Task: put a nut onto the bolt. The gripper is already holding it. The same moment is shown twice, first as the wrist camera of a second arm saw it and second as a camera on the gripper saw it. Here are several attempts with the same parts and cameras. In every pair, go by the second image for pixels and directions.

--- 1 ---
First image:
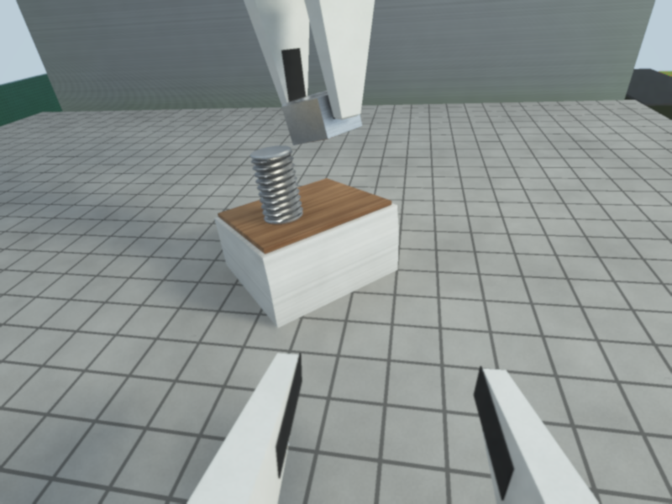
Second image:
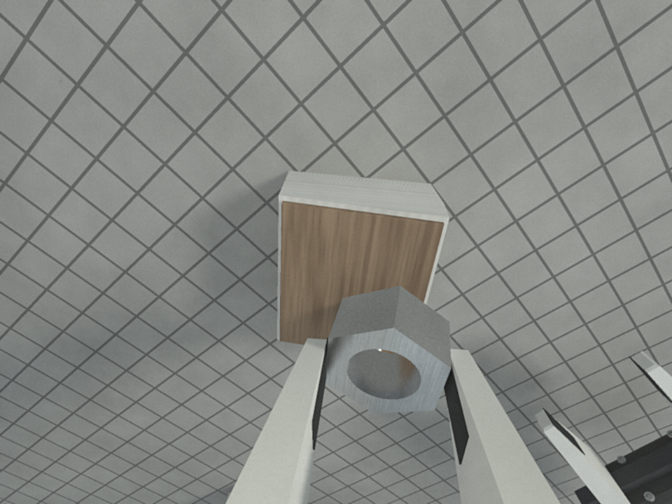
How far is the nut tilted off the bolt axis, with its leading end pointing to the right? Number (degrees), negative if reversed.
6

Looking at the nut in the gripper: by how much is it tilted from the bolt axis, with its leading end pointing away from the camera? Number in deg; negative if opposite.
-4

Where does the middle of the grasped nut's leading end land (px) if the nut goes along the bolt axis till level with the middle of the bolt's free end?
(390, 323)

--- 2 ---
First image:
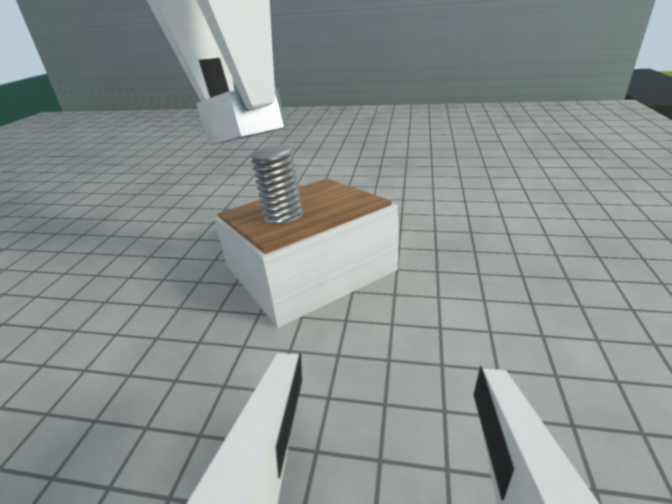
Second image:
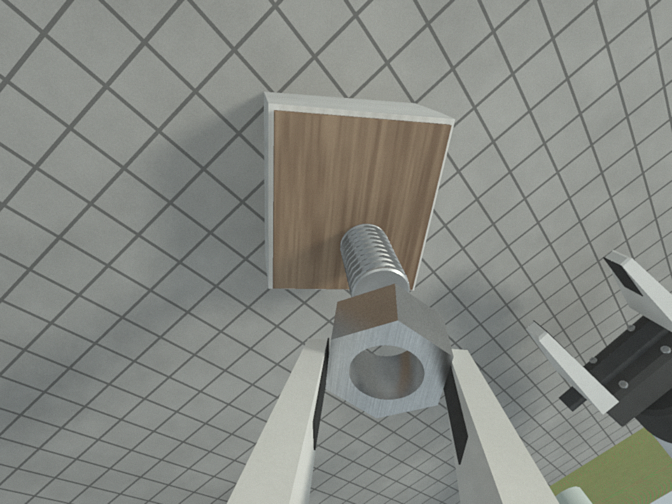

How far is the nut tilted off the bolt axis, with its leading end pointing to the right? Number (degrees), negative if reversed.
11

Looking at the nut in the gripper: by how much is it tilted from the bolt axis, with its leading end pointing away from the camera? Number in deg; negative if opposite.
6

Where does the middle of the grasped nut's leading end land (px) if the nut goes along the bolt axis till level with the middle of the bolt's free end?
(379, 314)

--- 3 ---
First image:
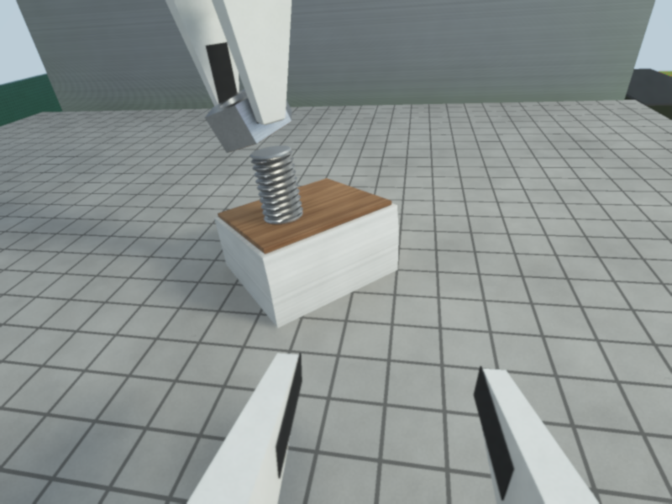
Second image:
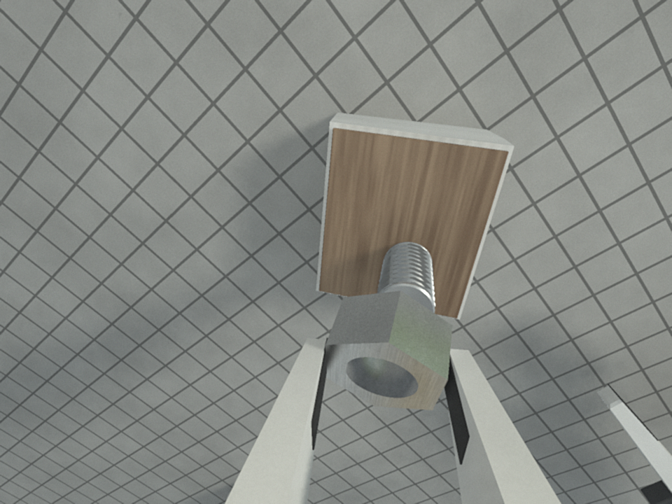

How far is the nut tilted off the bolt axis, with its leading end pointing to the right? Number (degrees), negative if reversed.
6

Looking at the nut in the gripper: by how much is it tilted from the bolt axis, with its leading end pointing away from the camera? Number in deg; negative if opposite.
-17

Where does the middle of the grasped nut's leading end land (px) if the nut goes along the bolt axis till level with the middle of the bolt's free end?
(394, 311)

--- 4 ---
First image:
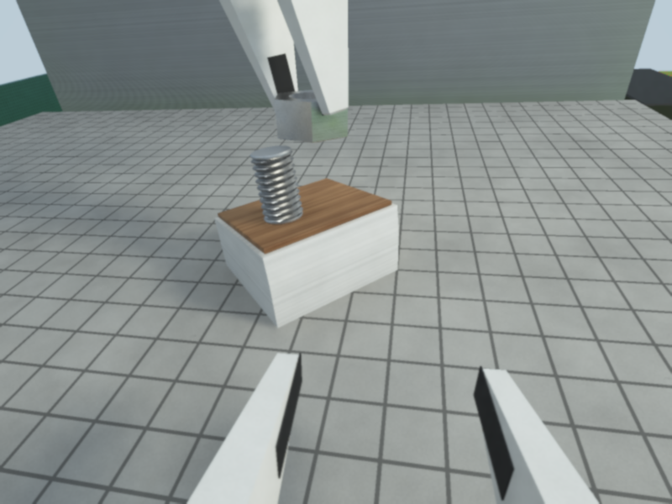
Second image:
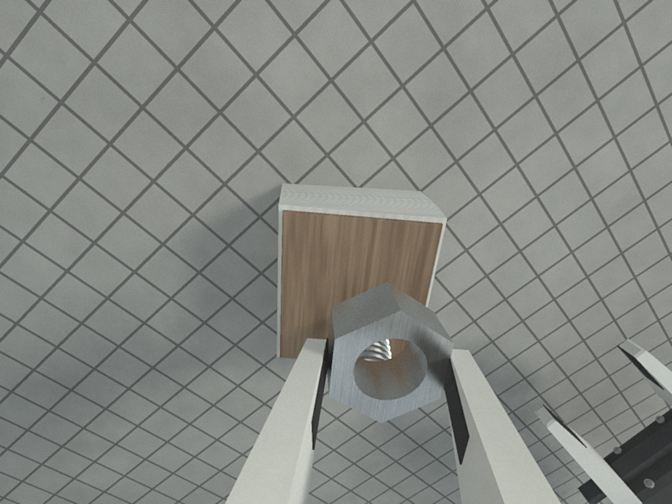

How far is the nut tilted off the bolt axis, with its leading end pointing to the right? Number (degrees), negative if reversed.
-6

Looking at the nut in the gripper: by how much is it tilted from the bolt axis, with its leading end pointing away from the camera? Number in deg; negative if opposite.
3

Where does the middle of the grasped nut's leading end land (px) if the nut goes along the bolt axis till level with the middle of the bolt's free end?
(378, 328)
